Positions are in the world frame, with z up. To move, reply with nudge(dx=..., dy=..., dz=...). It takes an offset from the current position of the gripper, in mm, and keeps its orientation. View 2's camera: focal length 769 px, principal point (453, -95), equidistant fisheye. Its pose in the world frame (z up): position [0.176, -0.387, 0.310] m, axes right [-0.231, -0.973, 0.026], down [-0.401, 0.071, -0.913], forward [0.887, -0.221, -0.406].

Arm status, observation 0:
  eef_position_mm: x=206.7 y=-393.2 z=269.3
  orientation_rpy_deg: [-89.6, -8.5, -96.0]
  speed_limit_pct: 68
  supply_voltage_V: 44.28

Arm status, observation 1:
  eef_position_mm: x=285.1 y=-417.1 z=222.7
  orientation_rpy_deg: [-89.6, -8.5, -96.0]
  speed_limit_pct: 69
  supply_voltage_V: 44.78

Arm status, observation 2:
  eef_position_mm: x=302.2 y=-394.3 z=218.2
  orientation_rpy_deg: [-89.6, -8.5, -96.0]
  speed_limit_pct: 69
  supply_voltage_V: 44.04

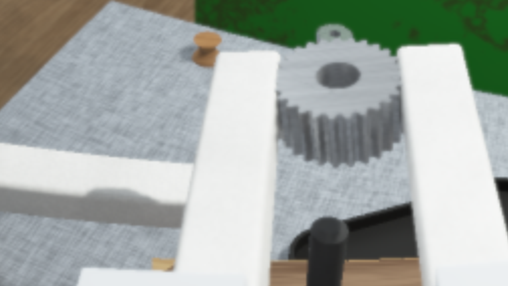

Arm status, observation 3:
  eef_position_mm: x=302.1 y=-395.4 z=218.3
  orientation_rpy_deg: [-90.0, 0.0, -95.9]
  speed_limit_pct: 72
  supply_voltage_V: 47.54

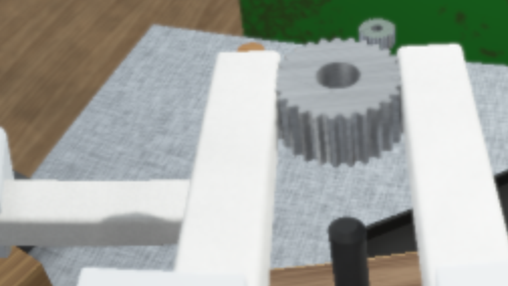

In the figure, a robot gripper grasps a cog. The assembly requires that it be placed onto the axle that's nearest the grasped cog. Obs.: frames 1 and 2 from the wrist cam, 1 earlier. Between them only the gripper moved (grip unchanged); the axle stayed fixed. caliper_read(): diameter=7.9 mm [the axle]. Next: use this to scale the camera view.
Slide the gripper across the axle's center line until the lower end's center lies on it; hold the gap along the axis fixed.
nudge(dx=-6.5, dy=1.2, dz=0.0)
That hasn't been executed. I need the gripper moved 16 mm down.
nudge(dx=0.0, dy=0.0, dz=-16.0)
